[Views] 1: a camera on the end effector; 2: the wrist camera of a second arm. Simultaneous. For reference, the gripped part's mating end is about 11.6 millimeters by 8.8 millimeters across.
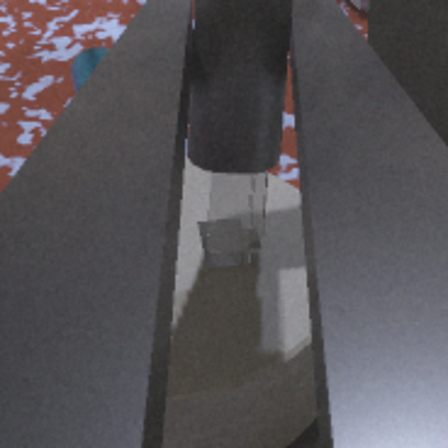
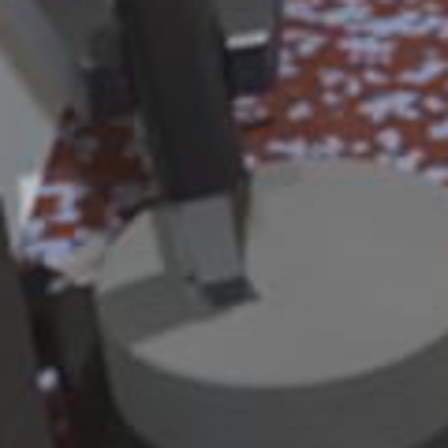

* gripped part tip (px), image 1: [228, 230]
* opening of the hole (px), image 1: [224, 242]
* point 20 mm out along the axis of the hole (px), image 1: [224, 136]
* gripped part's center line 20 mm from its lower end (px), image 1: [235, 121]
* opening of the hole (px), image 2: [226, 285]
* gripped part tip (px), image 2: [216, 259]
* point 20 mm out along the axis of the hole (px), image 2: [209, 172]
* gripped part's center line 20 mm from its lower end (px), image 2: [192, 147]
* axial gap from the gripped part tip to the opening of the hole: 3.7 mm
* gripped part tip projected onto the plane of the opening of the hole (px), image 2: [219, 279]
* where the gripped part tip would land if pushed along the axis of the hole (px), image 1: [228, 249]

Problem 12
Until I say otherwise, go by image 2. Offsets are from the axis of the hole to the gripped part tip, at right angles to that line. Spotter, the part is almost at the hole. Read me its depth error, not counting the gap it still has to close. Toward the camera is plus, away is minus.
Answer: -1.9 mm

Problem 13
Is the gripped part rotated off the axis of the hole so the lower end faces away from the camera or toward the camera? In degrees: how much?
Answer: 1 degree away

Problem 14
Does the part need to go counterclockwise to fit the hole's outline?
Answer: Yes

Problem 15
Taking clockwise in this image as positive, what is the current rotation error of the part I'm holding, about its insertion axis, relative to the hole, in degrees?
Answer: +9°

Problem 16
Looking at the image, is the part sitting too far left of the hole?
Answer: Yes

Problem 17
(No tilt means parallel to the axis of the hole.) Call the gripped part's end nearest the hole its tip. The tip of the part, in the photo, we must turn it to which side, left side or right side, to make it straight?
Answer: left

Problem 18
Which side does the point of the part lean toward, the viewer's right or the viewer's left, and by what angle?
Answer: The viewer's right, 3°
